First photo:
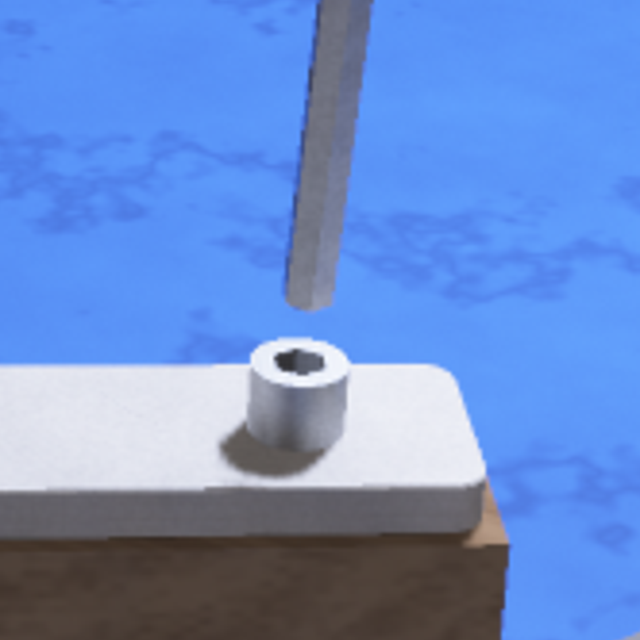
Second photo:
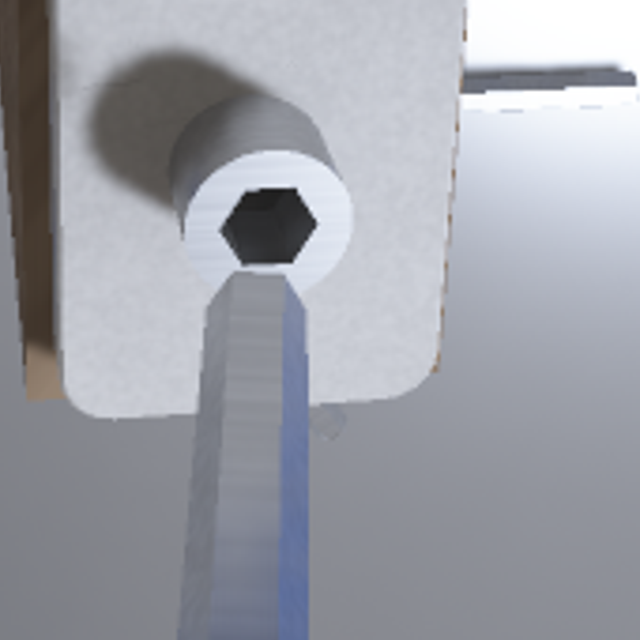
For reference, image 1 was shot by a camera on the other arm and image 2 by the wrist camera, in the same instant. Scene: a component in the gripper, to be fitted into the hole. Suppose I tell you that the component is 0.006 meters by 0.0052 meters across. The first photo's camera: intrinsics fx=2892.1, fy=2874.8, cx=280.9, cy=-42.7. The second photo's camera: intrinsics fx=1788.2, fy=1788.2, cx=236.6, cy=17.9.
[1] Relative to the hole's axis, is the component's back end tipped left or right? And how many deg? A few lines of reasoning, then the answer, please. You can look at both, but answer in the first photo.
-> Tip at (307, 298)
30 mm back along its center line: (336, 71)
If it were straight, that would be at (323, 45)
The difference has a component of 14.0 px right
At about 9.59 px/mm, that's 14.0 / 9.59 = 1.5 mm
Its back end leans asin(1.5 / 30) = 3° that way, so its tip points left
Answer: Right, 3°
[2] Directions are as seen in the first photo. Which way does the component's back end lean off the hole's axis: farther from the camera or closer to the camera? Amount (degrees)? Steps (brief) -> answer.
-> If it were straight, the component would be seen about 63° from end-on
It's seen about 52° from end-on
Its back end leans 63 - 52 = 11° closer to the camera, so its tip points farther from the camera
Answer: Closer, 11°
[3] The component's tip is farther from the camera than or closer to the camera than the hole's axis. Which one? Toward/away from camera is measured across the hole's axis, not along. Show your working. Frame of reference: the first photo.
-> The first photo: tip at (307, 298), hole at (299, 362)
The second photo: tip at (256, 306), hole at (268, 227)
Let g be the gap along the axis, d the offset away from the first photo's camera, and s the offset to the right in the first photo
s ≈ 0.4 mm
In the first photo it looks 6.9 mm out along the axis: 0.88 g + 0.48 d = 6.9
In the second photo it looks -2.2 mm across the axis (right is positive): 0.89 d - 0.46 s = -2.2
Solving: g = 9.1 mm, d = -2.3 mm
Answer: Closer
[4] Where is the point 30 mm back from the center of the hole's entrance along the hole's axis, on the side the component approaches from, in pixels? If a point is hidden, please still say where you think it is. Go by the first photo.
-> (315, 115)
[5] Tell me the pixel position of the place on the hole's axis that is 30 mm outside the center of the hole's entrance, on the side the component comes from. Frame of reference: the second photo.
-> (376, 531)
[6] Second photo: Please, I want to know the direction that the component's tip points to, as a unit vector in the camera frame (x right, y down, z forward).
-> [0.03, -0.41, 0.91]
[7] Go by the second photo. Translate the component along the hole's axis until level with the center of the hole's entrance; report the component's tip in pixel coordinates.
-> (232, 229)
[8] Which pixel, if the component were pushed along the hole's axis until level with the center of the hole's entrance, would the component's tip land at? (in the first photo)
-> (302, 372)
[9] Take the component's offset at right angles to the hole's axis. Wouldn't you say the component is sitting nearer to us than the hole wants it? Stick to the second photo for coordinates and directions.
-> Yes
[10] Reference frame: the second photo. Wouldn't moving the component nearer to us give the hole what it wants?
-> No
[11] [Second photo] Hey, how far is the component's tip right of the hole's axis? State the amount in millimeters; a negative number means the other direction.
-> -2.2
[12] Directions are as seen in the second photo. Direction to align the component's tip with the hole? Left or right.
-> Right
